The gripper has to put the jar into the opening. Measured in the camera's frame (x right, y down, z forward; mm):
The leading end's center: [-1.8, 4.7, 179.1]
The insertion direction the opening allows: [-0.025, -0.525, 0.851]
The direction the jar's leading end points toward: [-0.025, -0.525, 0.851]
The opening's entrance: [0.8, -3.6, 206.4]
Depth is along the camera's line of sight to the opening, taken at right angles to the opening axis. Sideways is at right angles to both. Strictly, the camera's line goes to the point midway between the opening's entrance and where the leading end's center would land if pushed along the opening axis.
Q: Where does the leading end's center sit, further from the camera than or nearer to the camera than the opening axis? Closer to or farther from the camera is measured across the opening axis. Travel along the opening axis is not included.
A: nearer
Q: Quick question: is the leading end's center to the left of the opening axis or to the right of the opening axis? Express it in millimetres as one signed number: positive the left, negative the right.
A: 3.0
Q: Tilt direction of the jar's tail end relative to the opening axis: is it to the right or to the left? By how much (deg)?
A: 0.0°
